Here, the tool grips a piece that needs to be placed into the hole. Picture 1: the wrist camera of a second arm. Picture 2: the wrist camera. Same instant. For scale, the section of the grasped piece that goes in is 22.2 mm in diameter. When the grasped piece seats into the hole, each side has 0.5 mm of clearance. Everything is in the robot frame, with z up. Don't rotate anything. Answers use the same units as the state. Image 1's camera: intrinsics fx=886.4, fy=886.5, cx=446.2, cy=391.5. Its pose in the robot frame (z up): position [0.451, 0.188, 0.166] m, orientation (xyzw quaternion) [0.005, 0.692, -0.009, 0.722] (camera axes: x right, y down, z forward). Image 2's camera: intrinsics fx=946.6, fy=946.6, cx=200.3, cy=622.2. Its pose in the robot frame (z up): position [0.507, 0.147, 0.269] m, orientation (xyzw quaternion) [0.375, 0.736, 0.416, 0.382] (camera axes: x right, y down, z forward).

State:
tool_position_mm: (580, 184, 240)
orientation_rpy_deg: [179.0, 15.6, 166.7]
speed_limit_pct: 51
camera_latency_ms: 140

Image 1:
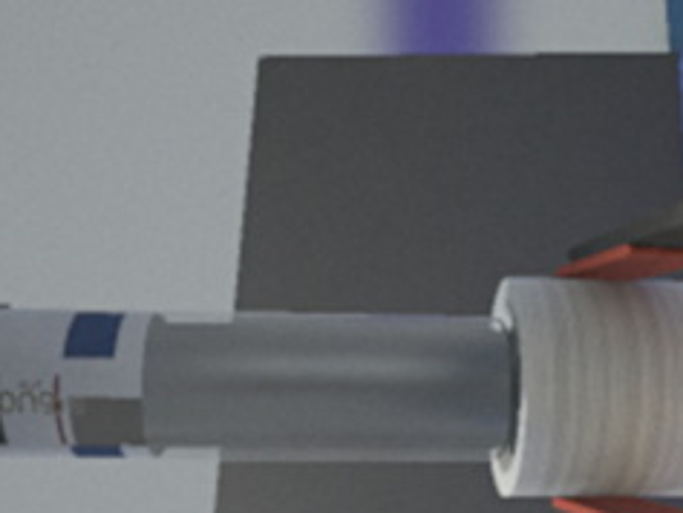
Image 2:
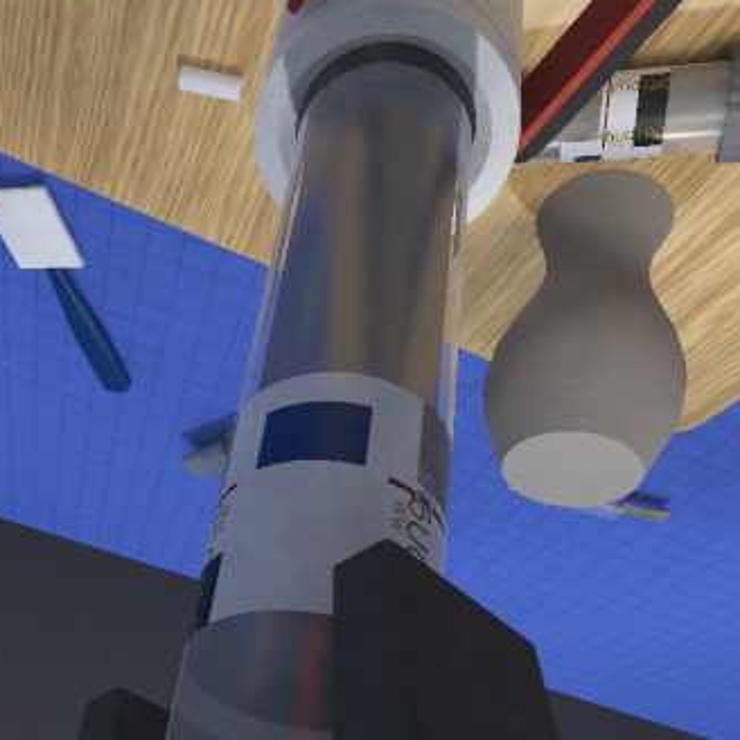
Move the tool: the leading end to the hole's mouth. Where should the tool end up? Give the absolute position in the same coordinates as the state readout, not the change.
(580, 184, 240)

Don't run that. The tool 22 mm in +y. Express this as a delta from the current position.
(0, 22, 0)

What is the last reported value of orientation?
[179.0, 15.6, 166.7]
